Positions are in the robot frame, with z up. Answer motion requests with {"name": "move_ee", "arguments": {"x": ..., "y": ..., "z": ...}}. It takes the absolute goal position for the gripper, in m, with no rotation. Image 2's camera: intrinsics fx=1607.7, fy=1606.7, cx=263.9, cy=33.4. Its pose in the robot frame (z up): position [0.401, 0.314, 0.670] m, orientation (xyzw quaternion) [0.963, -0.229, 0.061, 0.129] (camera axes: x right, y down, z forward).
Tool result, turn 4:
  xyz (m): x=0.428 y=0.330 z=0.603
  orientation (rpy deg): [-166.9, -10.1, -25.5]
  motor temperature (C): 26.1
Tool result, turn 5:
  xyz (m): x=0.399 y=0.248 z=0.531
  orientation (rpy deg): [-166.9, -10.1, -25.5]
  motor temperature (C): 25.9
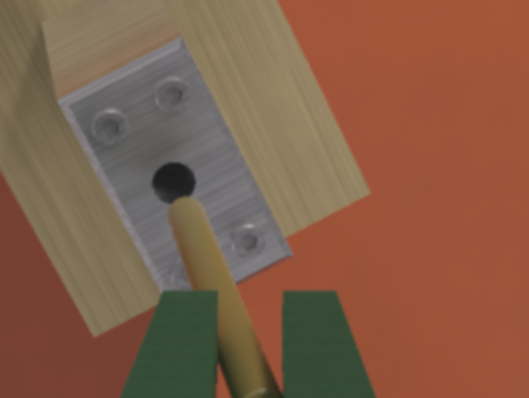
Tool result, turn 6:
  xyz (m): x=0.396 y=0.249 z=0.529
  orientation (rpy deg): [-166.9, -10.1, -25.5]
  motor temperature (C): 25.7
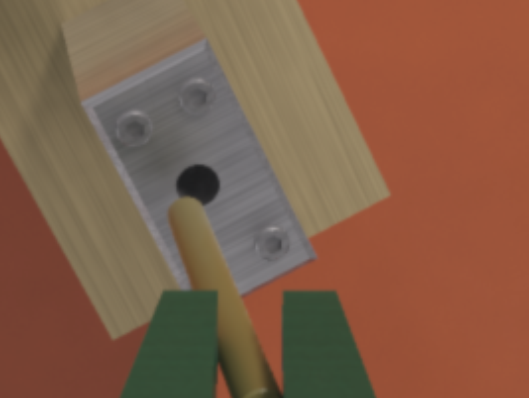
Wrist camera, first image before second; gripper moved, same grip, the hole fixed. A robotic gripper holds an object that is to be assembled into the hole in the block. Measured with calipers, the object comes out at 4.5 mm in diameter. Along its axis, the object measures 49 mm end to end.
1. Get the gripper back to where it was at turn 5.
{"name": "move_ee", "arguments": {"x": 0.399, "y": 0.248, "z": 0.531}}
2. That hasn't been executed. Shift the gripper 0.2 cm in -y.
{"name": "move_ee", "arguments": {"x": 0.396, "y": 0.247, "z": 0.529}}
